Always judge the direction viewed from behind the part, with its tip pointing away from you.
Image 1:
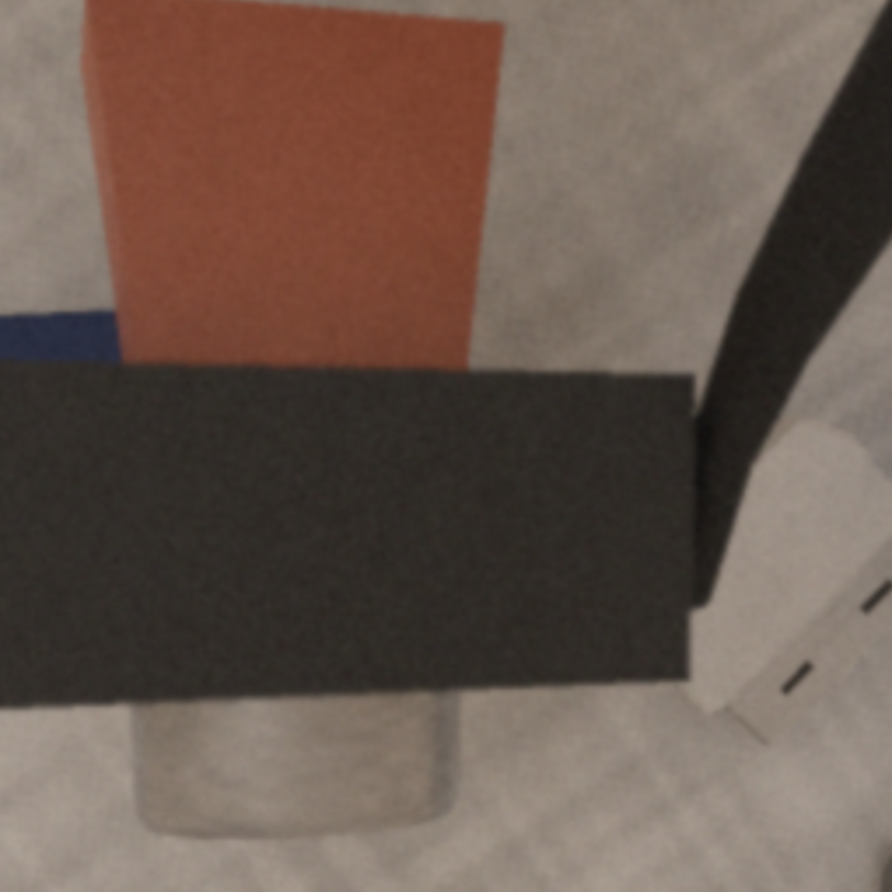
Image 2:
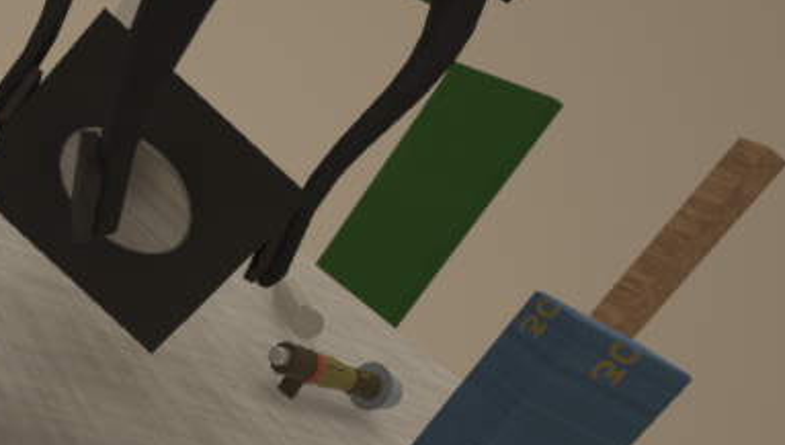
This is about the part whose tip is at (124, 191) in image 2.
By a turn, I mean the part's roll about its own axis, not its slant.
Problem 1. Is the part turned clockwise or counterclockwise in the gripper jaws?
Counterclockwise

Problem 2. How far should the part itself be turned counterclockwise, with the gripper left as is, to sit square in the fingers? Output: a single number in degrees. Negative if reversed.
-13
